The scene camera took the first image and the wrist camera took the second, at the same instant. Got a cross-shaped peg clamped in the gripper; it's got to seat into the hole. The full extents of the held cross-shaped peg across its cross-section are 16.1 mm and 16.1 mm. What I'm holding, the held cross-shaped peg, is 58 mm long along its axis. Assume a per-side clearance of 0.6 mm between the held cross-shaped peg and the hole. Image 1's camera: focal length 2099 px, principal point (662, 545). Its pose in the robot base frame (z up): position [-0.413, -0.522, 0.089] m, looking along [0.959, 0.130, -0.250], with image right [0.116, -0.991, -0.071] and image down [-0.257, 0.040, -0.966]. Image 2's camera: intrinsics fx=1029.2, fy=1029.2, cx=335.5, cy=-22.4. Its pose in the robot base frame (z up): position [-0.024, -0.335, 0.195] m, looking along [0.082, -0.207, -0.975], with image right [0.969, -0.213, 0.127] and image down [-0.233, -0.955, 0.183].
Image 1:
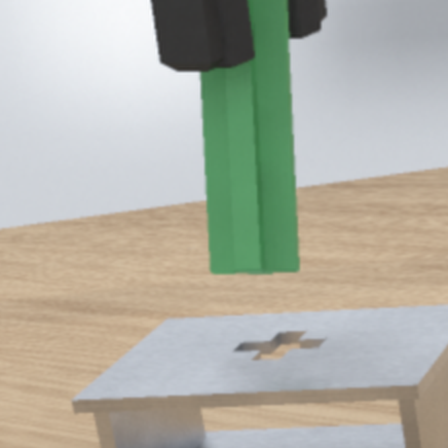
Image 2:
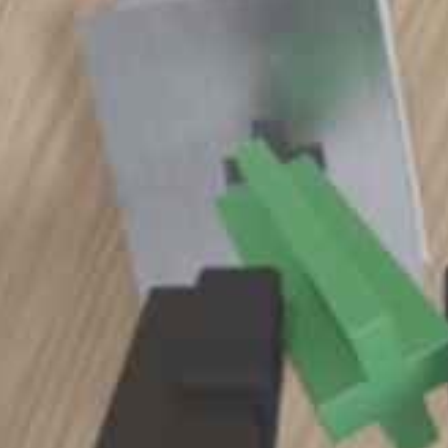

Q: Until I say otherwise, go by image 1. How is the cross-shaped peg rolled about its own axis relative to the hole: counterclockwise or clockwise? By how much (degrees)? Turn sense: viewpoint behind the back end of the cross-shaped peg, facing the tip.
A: counterclockwise, 11°

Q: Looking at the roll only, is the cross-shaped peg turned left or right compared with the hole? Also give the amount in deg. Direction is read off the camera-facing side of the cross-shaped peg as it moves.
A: right, 11°

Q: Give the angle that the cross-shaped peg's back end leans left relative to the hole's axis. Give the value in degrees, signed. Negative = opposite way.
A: -7

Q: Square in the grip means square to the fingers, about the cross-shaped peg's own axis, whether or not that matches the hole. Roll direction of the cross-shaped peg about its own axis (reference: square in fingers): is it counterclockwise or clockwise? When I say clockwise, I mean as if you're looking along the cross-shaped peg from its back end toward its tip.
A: counterclockwise

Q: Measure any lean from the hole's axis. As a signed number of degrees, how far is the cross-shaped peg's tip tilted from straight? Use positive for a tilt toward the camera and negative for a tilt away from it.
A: +17°

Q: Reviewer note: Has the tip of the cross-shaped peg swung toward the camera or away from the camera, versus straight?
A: The tip has swung 17° toward the camera.

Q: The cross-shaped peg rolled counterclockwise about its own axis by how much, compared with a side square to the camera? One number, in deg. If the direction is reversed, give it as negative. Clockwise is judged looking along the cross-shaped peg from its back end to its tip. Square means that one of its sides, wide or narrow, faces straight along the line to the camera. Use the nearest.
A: -9
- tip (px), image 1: (255, 273)
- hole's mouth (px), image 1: (279, 345)
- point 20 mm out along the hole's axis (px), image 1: (262, 243)
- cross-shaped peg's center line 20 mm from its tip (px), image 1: (250, 165)
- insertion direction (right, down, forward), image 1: [0.09, 0.92, 0.39]
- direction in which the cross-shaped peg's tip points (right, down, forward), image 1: [0.03, 1.00, 0.09]
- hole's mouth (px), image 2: (274, 166)
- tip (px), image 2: (265, 188)
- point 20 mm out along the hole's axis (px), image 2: (264, 219)
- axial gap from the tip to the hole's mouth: 14.3 mm
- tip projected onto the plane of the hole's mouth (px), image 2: (273, 153)
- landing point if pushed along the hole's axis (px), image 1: (268, 345)

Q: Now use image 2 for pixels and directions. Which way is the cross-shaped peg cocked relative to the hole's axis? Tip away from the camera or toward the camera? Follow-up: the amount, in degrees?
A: away, 6°

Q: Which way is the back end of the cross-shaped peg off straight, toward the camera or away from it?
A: Toward the camera, by 6°.

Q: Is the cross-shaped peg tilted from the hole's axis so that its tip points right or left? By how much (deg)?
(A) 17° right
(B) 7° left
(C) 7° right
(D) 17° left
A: D

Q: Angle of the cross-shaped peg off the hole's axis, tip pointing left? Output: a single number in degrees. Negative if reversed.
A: 17
